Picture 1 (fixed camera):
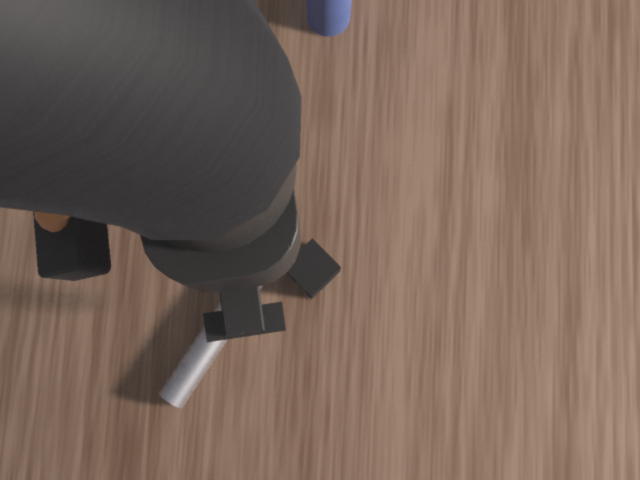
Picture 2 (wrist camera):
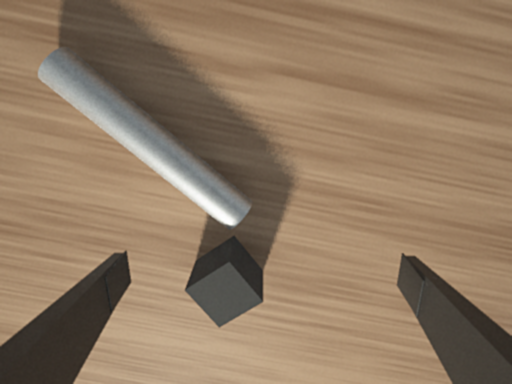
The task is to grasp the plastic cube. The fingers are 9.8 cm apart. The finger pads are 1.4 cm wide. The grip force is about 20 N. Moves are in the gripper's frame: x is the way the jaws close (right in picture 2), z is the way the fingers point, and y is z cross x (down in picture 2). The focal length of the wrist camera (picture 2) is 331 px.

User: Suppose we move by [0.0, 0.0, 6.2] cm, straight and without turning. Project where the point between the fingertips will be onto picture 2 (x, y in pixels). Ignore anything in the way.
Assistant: [263, 205]

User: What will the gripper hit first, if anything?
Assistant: The table

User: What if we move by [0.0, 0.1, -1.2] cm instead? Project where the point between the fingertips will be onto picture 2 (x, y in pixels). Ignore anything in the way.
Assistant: [262, 290]

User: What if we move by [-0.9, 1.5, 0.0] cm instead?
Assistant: [240, 302]

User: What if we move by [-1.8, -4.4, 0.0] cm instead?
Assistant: [208, 148]
